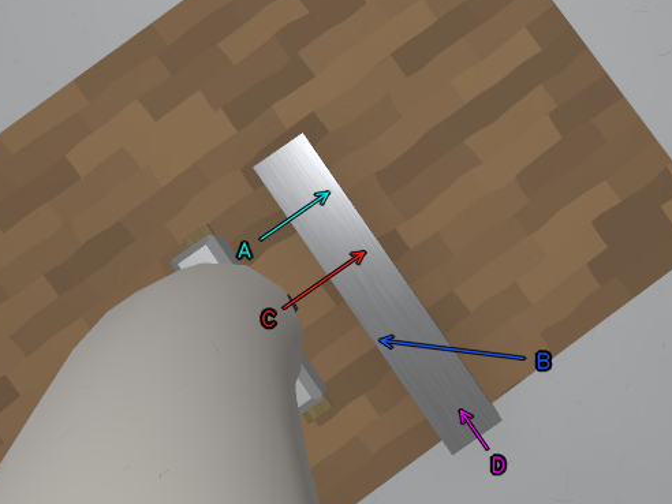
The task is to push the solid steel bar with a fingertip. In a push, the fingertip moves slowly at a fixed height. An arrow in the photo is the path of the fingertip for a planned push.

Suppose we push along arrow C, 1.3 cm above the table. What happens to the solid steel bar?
It slides, and turns clockwise by about 15° (seen from above).

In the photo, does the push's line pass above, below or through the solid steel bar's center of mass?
Above it

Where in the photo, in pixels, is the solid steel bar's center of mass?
[377, 291]

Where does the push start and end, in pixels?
From [283, 308] to [363, 252]
